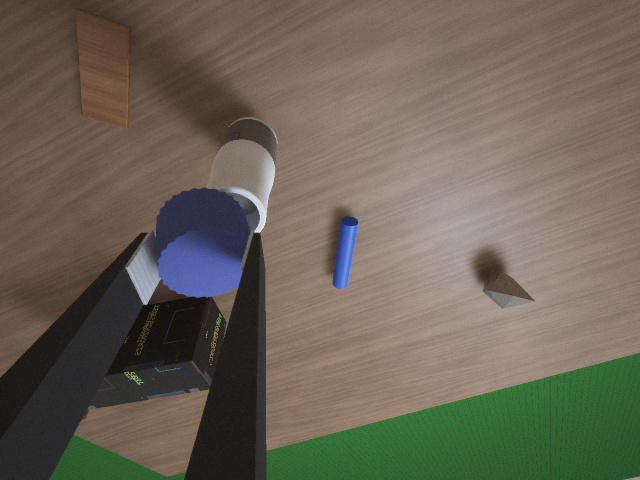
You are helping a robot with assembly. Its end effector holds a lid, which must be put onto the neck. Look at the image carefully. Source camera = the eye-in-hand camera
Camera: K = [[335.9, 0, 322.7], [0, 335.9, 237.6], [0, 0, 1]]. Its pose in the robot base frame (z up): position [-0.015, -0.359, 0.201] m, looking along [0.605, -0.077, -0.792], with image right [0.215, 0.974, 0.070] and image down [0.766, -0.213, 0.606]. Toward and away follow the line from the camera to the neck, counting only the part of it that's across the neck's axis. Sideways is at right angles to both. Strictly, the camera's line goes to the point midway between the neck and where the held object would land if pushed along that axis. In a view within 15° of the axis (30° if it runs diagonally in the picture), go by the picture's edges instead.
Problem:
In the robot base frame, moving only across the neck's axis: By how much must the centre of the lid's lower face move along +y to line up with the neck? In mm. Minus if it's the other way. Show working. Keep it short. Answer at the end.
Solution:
Move right ≈ 10.1 mm, along [0.60, 0.80, 0.00]
Move to the far side ≈ -2.1 mm, along [0.80, -0.60, 0.00]
y: 10.1 × 0.8 + -2.1 × -0.6 = 9.3 mm
=> 9.3

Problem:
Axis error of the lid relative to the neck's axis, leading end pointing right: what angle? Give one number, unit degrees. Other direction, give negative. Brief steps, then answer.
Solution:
Leading end at x=202, y=223
20 mm back along its center line: x=209, y=257
If it were straight, that would be at x=190, y=256
The difference has a component of 18.1 px right
At about 3.01 px/mm, that's 18.1 / 3.01 = 6.0 mm
Its rear end leans asin(6.0 / 20) = 17° that way, so its leading end points left
=> -17

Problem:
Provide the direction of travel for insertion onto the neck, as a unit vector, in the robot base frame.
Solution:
[0.00, 0.00, -1.00]

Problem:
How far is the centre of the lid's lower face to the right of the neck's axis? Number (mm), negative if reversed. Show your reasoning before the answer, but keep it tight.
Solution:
Leading end at x=202, y=223, neck at x=232, y=216
Gap along the axis ≈ 8.1 mm
Pushed straight on, it lands at x=207, y=212
Its miss has a component of 25.4 px left
Scale that way ≈ 2.51 px/mm
Offset = 25.4 / 2.51 = 10.1 mm
=> -10.1

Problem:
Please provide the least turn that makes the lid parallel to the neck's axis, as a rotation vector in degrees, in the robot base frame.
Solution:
[16, -8, 0]
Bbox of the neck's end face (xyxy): [199, 188, 264, 241]
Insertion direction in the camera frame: [-0.07, -0.61, 0.79]
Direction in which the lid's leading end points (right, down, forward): [-0.36, -0.63, 0.69]
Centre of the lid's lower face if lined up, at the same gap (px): x=229, y=227
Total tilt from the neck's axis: 18 deg
